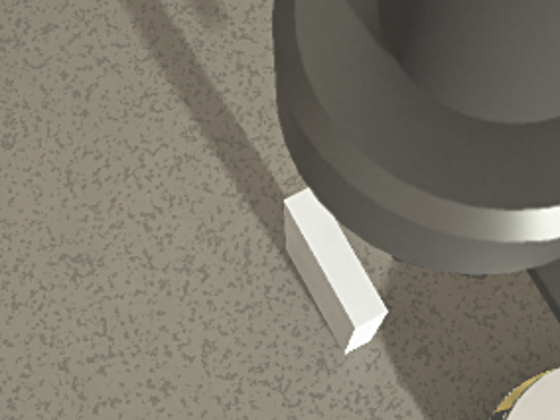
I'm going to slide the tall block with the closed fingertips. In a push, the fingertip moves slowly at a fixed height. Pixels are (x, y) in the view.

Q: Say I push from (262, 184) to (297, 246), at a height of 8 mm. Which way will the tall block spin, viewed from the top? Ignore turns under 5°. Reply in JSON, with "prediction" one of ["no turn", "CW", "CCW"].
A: {"prediction": "no turn"}
